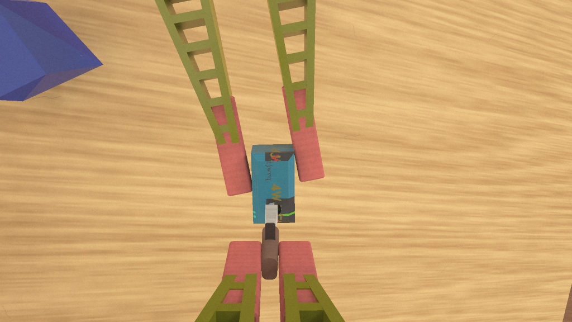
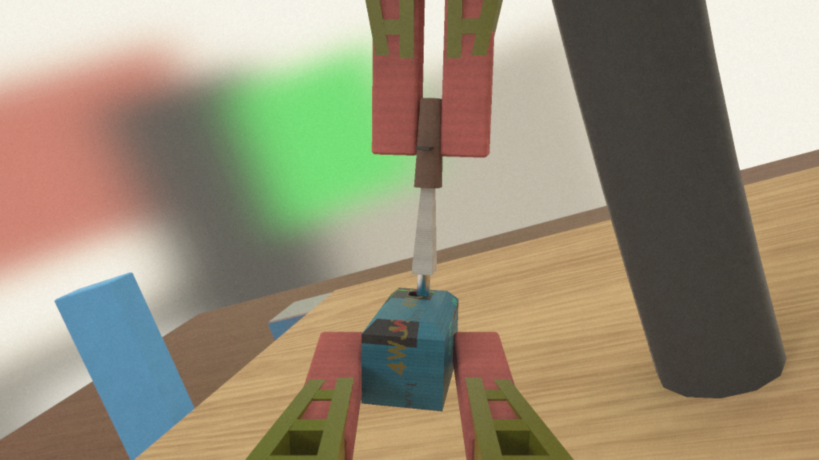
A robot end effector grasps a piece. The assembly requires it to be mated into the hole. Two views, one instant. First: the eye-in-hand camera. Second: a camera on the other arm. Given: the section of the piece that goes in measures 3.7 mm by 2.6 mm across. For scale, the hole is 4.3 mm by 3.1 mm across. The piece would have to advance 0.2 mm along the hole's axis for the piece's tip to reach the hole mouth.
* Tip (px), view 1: [271, 207]
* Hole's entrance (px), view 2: [415, 293]
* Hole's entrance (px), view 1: [276, 209]
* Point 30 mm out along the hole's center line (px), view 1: [277, 247]
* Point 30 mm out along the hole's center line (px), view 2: [418, 151]

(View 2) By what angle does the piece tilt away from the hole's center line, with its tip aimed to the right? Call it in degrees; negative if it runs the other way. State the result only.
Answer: -1
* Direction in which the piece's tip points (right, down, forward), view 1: [-0.02, -0.31, 0.95]

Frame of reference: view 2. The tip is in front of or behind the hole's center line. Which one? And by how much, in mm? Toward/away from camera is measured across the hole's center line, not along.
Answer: 1.2 mm in front

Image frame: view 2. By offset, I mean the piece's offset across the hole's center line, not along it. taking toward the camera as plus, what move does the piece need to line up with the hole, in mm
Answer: -1.2 mm

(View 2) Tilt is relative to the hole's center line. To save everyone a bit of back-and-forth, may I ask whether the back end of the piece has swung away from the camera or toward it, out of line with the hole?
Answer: Away

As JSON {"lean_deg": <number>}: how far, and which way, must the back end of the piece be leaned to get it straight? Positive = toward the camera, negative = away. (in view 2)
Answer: {"lean_deg": 3}
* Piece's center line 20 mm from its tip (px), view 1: [270, 233]
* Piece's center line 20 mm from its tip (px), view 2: [427, 199]

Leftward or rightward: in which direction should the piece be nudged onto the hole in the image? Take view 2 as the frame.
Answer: Leftward

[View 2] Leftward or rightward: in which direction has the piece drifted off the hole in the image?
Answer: Rightward
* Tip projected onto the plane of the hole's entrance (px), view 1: [271, 207]
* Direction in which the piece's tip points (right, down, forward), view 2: [-0.04, 0.99, 0.13]
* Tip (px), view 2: [423, 294]
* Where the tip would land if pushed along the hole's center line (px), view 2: [423, 295]

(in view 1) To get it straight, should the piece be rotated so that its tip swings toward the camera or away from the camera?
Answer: Away from the camera

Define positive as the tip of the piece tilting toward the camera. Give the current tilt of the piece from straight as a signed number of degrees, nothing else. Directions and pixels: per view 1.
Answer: 3

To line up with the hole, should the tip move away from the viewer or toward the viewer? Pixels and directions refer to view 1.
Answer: Away
